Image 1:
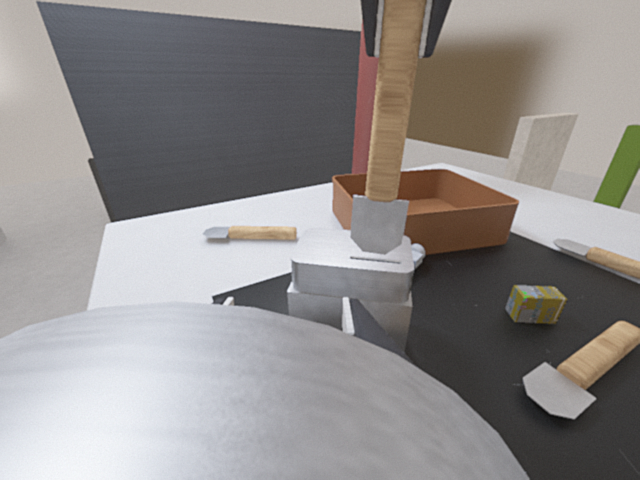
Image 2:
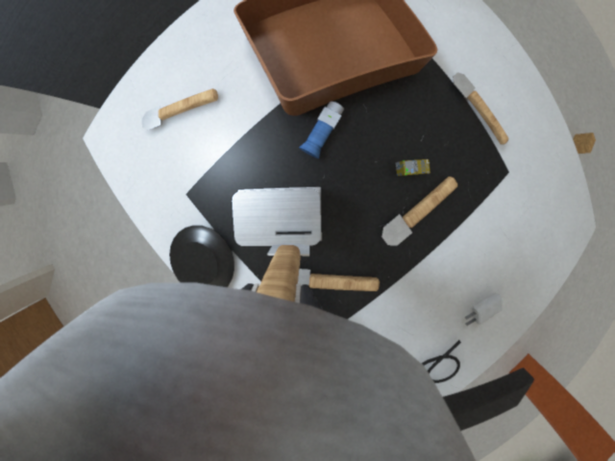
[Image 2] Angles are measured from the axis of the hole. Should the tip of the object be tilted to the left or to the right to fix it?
The tip should be tilted to the right.
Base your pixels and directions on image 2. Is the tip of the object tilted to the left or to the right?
The tip is tilted to the left.
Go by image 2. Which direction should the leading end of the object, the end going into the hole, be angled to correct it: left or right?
right
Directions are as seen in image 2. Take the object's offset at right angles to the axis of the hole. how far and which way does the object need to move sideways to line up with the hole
1.0 mm right
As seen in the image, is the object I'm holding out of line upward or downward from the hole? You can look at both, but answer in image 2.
downward
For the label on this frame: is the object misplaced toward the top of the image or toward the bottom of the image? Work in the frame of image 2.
Bottom
